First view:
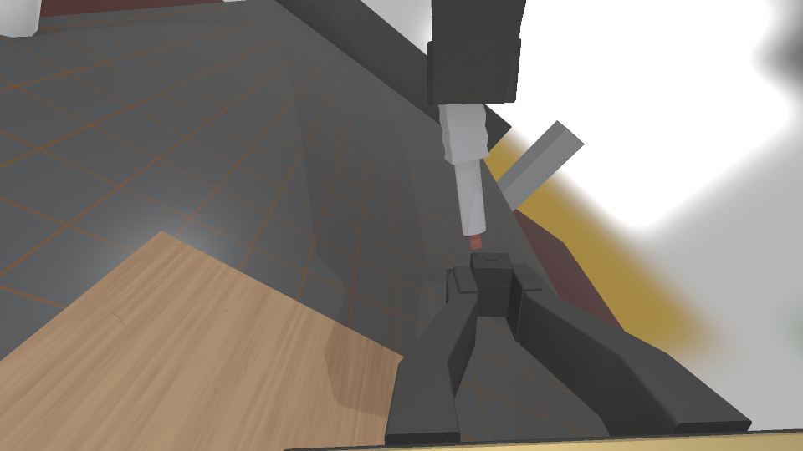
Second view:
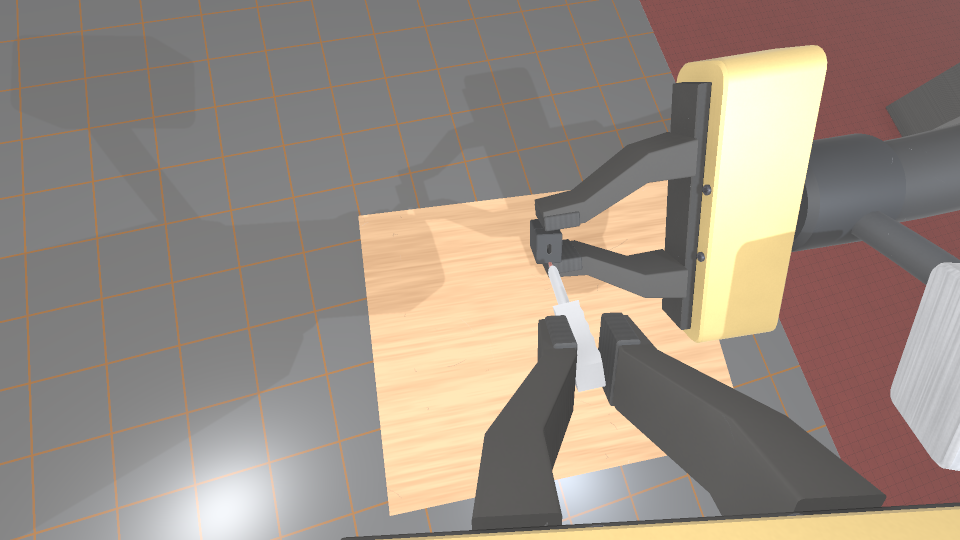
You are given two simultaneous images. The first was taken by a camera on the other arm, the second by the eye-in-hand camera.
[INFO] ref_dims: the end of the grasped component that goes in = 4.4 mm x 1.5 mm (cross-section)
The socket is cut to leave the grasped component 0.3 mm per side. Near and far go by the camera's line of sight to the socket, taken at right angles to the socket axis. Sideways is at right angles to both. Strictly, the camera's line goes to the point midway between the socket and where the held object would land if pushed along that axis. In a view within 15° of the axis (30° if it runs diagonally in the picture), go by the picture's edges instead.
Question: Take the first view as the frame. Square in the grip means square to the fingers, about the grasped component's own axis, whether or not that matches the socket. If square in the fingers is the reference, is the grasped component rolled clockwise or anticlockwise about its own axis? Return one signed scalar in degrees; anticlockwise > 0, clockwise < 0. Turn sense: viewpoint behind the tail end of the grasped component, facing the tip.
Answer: 13

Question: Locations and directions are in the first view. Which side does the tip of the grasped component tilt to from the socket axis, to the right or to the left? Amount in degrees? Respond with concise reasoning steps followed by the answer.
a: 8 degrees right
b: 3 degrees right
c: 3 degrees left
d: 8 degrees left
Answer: Tip at x=476, y=247
50 mm back along its center line: x=462, y=119
If it were straight, that would be at x=484, y=116
The difference has a component of 21.8 px to the left
At about 2.98 px/mm, that's 21.8 / 2.98 = 7.3 mm
Its tail end leans asin(7.3 / 50) = 8° that way, so its tip points to the right
So: a

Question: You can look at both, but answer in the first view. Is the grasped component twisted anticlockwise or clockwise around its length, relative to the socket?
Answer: Anticlockwise

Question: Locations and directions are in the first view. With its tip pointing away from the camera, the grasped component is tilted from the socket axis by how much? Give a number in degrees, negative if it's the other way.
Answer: 2
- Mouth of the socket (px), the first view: x=491, y=259
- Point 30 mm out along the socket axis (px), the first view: x=496, y=187
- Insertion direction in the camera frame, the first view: [0.03, 0.92, 0.39]
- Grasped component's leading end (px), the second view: x=550, y=265
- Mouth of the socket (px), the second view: x=549, y=249
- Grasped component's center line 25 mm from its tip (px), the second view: x=562, y=297
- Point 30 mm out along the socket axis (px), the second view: x=562, y=276
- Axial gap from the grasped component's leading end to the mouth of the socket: 5.1 mm
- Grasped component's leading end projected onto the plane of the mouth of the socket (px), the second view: x=548, y=261
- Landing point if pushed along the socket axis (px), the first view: x=475, y=259

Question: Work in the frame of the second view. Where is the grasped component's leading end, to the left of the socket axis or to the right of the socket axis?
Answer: Left

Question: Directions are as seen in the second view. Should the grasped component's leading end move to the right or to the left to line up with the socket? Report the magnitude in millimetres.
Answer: 2.6 mm right

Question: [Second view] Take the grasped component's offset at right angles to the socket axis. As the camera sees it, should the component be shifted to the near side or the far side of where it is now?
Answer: the near side

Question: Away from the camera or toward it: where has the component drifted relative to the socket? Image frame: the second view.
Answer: Away from it
